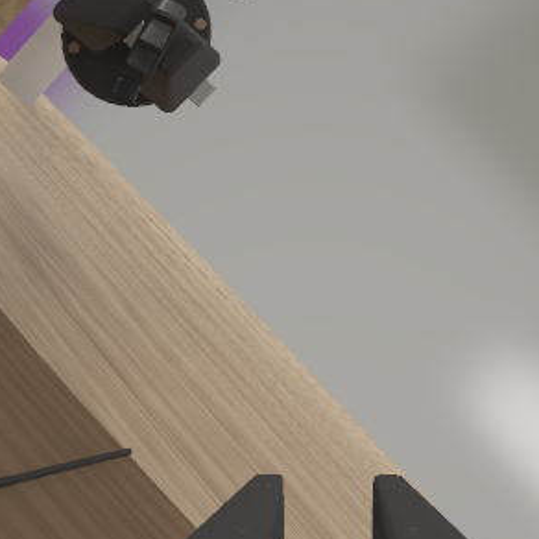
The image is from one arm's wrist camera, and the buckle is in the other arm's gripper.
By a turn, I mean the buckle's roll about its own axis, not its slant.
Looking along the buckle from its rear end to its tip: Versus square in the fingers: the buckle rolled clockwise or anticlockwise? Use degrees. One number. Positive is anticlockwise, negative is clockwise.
-16
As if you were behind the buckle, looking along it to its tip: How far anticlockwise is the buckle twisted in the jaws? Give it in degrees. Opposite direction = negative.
-16
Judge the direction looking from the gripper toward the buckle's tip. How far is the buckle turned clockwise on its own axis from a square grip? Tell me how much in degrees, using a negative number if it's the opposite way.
16
